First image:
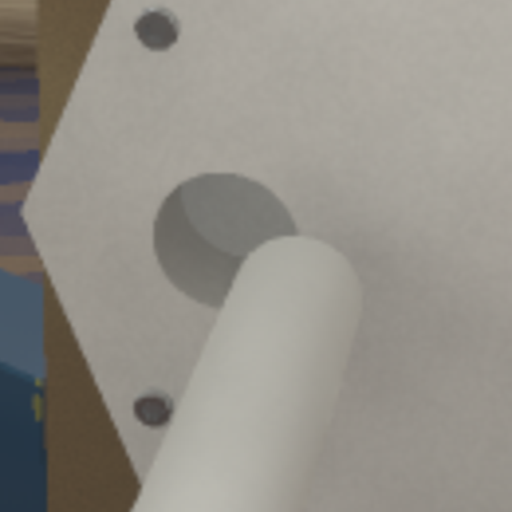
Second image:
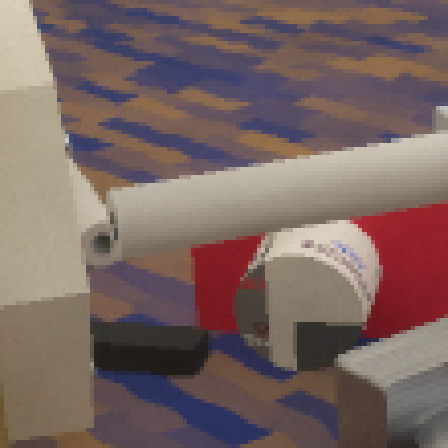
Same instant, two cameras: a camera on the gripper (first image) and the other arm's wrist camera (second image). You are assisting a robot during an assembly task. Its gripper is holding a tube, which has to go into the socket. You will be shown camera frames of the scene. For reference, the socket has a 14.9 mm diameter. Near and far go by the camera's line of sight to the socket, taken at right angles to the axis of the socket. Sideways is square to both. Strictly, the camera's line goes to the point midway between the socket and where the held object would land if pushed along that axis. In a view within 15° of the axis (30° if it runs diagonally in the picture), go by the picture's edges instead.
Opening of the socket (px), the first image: (225, 242)
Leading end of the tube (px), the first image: (298, 296)
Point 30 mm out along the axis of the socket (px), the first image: (161, 374)
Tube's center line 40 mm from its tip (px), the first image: (224, 502)
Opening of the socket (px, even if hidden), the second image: (67, 250)
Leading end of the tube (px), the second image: (113, 225)
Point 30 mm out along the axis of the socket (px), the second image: (237, 222)
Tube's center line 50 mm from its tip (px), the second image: (386, 177)
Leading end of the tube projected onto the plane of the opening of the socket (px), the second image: (58, 234)
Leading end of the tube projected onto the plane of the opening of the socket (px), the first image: (313, 256)
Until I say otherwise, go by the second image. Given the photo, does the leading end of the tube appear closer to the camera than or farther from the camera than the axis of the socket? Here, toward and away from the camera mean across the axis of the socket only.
Farther
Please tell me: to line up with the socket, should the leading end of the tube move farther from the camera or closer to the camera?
Closer
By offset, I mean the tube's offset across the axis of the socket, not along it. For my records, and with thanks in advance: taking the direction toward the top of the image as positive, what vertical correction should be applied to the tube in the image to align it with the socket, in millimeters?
-3 mm
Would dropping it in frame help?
Yes
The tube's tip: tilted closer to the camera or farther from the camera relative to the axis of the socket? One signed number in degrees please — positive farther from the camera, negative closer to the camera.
0
